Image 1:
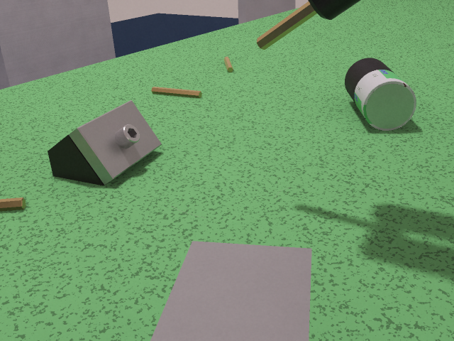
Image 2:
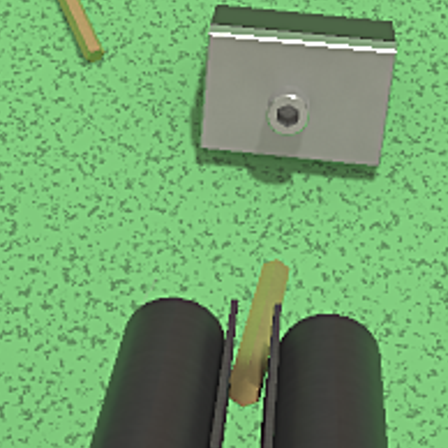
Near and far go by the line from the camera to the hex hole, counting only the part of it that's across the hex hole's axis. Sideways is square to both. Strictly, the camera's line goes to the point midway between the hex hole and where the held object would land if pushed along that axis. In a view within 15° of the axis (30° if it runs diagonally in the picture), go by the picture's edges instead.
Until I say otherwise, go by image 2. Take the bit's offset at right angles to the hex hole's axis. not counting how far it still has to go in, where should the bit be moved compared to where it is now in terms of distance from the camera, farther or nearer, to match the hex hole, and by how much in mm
nearer, 1 mm

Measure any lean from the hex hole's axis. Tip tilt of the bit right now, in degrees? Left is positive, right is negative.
-4.5°
